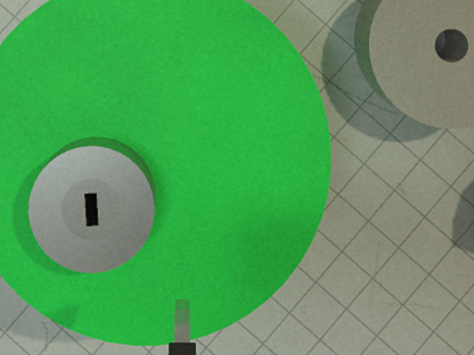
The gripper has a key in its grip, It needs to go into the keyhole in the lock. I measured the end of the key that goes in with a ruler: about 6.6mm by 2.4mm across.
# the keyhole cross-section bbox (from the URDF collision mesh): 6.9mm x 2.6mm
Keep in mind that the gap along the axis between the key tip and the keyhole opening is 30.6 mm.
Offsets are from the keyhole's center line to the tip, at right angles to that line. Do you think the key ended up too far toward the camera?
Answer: No
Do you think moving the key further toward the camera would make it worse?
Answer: No
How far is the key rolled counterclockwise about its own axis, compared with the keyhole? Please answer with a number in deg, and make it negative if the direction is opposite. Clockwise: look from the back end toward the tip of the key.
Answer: -3.6
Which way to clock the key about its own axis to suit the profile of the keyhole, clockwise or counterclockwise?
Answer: counterclockwise
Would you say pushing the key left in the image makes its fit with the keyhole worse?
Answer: No
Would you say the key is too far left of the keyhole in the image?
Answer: No
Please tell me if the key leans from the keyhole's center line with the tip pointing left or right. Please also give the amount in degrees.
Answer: 0.0 degrees
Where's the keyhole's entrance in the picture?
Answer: [91, 209]
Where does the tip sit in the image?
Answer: [182, 305]
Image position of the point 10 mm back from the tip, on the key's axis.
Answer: [182, 337]
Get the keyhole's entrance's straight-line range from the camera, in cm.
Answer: 16.5 cm
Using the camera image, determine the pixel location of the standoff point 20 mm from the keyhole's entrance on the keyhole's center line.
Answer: [78, 245]
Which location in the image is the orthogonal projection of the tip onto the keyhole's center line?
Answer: [70, 268]
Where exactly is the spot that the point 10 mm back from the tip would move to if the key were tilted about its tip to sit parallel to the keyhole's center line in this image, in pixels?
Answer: [182, 334]
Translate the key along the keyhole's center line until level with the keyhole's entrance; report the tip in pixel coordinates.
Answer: [181, 238]
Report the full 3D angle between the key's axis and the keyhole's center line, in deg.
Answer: 1.8 degrees
